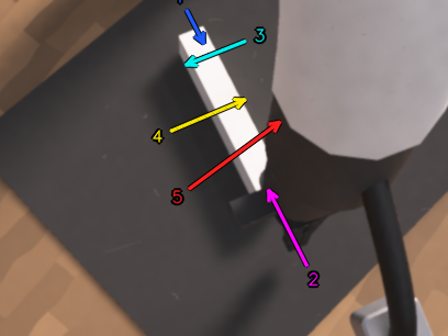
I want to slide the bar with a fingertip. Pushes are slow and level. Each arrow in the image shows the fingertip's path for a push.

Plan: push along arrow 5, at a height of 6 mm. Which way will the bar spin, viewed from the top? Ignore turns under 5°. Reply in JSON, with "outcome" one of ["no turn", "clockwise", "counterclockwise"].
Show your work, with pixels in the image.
The push goes from [189, 188] to [279, 122].
In the image, it goes mostly right.
The center of mass is at [230, 118].
The push's line passes below the center of mass.
Pushing right, below the center of mass, turns it counterclockwise.
Answer: {"outcome": "counterclockwise"}
